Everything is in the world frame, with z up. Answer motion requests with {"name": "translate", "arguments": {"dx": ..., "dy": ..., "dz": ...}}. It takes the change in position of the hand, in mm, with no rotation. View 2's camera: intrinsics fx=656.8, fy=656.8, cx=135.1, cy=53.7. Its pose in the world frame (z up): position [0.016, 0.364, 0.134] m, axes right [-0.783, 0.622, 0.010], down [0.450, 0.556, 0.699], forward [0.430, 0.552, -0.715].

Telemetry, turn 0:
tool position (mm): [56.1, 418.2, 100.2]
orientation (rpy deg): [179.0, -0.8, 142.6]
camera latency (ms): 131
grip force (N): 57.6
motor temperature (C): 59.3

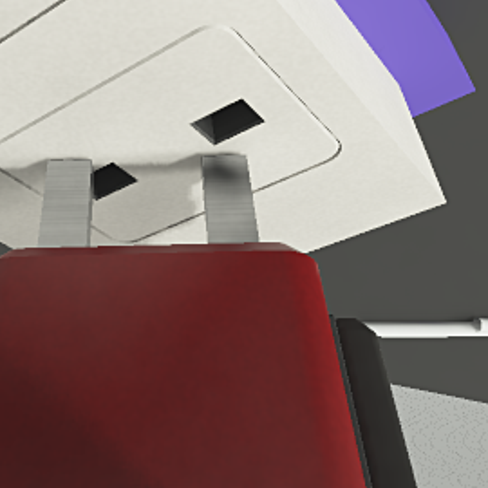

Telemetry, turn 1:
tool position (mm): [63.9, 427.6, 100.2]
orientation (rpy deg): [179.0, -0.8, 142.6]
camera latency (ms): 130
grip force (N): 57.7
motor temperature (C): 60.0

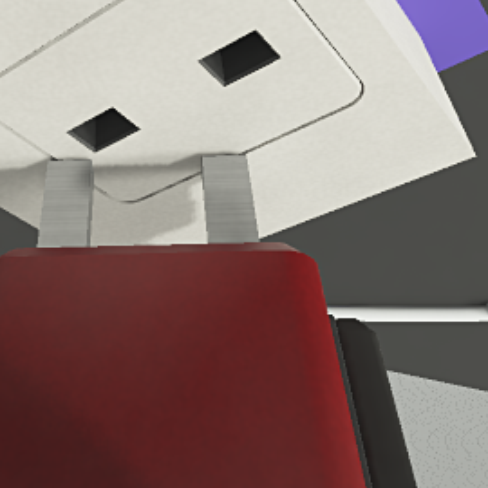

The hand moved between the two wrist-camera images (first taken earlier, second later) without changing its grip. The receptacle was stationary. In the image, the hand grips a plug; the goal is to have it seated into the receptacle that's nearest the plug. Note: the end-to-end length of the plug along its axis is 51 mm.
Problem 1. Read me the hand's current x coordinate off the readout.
63.9 mm

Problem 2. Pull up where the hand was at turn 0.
[56.1, 418.2, 100.2]

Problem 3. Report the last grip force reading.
57.7 N
